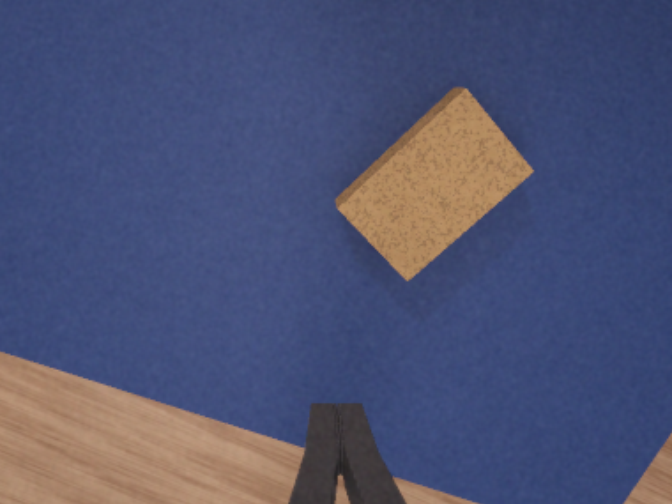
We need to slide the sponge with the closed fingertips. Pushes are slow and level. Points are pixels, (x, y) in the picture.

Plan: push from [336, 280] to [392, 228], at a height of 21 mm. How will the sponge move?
It slides along with almost no turn.
